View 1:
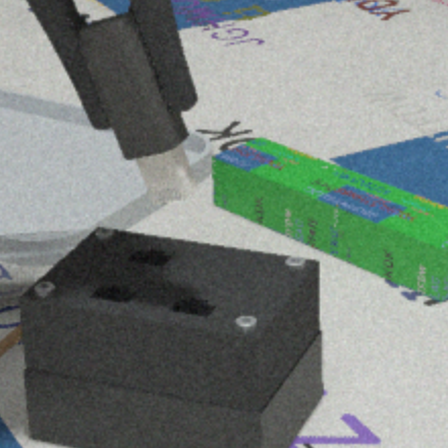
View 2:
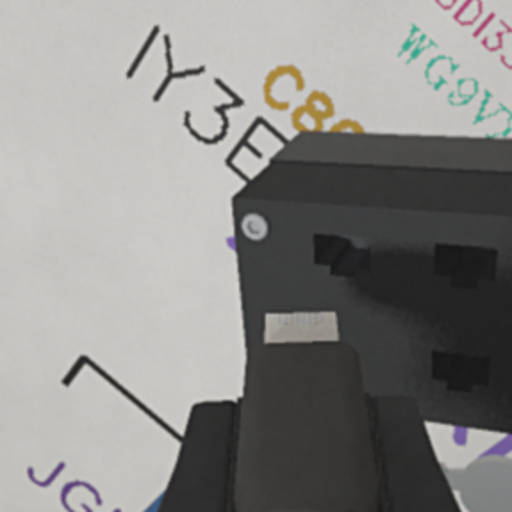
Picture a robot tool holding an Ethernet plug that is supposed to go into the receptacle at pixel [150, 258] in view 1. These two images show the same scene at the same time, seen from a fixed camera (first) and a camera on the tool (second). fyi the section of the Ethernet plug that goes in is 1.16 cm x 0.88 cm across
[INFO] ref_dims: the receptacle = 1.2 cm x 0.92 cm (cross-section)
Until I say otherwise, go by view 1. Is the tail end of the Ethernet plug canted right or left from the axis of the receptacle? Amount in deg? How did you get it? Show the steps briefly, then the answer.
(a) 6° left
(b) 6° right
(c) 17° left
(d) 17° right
Tip at [176, 197]
50 mm back along its center line: [111, 29]
If it were straight, that would be at [167, 25]
The difference has a component of 56.8 px left
At about 3.81 px/mm, that's 56.8 / 3.81 = 14.9 mm
Its tail end leans asin(14.9 / 50) = 17° that way, so its tip points right
Final answer: c
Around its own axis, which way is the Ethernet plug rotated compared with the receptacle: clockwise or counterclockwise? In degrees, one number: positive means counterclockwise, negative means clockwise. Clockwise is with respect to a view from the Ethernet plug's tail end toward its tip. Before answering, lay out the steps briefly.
Across its tip, its midline runs from [159, 200] to [194, 193]
Matched to the receptacle, that would run from [158, 201] to [194, 193]
So it's rolled about 1° clockwise
Final answer: -1
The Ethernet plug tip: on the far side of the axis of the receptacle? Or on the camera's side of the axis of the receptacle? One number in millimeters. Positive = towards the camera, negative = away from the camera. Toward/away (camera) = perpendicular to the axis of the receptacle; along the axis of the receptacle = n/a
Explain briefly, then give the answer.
View 1: tip at [176, 197], receptacle at [150, 258]
View 2: tip at [301, 329], receptacle at [460, 368]
Let g be the gap along the axis, d the offset away from view 1's camera, and s the offset to the right in view 1
s ≈ 8.5 mm
In view 1 it looks 16.2 mm out along the axis: 0.89 g + 0.45 d = 16.2
In view 2 it looks -27.0 mm across the axis (right is positive): 0.63 d - 0.77 s = -27.0
Solving: g = 34.6 mm, d = -32.5 mm
Final answer: 32.5
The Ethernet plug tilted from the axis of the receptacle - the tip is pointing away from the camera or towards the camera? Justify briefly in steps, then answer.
If it were straight, the Ethernet plug would be seen about 65° from end-on
It's seen about 75° from end-on
Its tail end leans 75 - 65 = 10° away from the camera, so its tip points towards the camera
Final answer: towards
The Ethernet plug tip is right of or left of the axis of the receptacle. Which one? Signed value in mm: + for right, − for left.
8.5
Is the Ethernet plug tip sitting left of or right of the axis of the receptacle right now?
right
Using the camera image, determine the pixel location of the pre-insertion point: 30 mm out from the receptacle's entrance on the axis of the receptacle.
[144, 167]
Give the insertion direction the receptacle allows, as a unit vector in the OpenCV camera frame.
[0.01, 0.93, 0.38]
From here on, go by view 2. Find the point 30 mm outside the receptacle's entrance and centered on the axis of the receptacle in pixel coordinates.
[432, 453]
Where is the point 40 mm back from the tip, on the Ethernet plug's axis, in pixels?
[306, 479]
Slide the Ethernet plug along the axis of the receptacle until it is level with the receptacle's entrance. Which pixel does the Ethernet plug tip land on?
[355, 249]
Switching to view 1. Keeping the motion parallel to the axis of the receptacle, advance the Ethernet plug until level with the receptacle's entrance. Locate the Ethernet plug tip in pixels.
[182, 308]
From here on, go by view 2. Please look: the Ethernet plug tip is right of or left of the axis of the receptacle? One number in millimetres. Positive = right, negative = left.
-29.7
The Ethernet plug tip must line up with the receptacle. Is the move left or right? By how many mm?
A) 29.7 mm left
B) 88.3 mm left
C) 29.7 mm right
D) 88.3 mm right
C
